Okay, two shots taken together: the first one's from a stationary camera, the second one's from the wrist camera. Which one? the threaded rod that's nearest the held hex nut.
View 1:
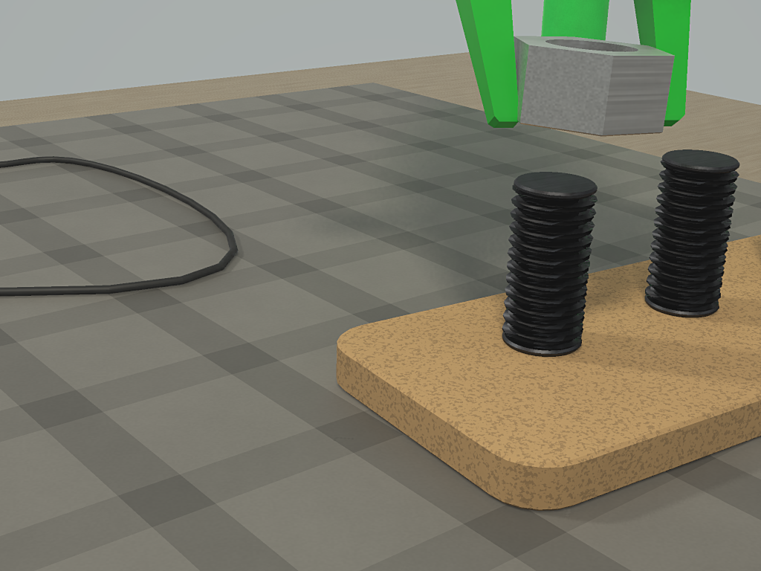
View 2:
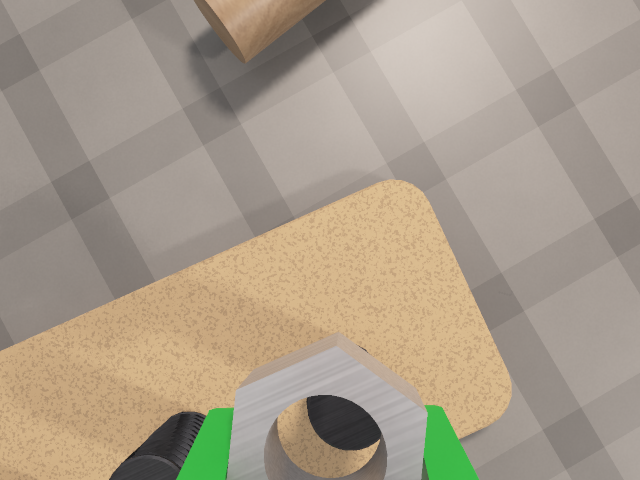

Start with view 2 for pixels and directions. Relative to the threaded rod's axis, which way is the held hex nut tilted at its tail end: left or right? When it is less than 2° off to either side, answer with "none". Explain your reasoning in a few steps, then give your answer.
Leading end at [329, 425]
10 mm back along its center line: [327, 442]
If it were straight, that would be at [329, 440]
The difference has a component of 2.9 px left
At about 5.6 px/mm, that's 2.9 / 5.6 = 0.5 mm
Its tail end leans asin(0.5 / 10) = 3° that way, so its leading end points right
So: Left
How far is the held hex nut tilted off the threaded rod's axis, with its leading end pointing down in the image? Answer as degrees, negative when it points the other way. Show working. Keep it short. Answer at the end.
Leading end at [329, 425]
10 mm back along its center line: [327, 442]
If it were straight, that would be at [329, 440]
The difference has a component of 2.1 px down in the image
At about 5.72 px/mm, that's 2.1 / 5.72 = 0.4 mm
Its tail end leans asin(0.4 / 10) = 2° that way, so its leading end points up in the image
So: -2
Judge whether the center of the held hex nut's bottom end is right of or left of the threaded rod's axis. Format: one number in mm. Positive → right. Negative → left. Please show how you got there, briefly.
Leading end at [329, 425], threaded rod at [350, 407]
Gap along the axis ≈ 14.2 mm
Pushed straight on, it lands at [328, 407]
Its miss has a component of 22.0 px left
Scale that way ≈ 4.5 px/mm
Offset = 22.0 / 4.5 = 4.9 mm
So: -4.9
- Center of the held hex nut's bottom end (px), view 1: [581, 121]
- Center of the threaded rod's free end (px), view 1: [555, 181]
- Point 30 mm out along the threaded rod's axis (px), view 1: [567, 50]
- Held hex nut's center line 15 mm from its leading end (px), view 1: [590, 54]
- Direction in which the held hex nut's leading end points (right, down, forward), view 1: [-0.08, 0.95, 0.31]
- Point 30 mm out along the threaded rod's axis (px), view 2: [359, 450]
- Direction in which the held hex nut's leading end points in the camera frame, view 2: [0.06, 0.02, 1.00]
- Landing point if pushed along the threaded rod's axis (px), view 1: [575, 181]
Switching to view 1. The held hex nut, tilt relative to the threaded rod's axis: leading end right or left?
Left
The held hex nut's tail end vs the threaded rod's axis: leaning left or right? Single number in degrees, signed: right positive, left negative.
+2
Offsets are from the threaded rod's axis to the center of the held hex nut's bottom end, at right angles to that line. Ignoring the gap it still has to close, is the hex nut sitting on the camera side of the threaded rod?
No
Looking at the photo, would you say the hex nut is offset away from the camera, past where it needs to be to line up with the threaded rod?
Yes
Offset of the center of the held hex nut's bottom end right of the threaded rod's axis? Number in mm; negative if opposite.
+4.6
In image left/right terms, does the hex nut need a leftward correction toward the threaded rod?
Yes
